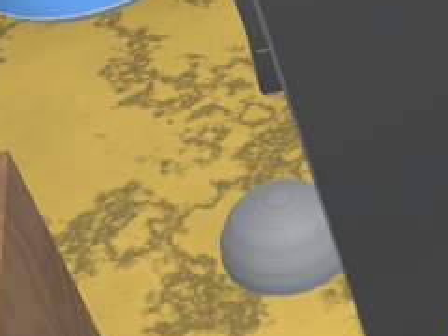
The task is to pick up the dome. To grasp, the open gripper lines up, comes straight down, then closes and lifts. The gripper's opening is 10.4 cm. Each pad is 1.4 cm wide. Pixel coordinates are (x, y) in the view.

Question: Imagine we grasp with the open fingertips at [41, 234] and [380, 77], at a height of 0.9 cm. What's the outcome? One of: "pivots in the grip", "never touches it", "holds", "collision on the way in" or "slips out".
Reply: never touches it
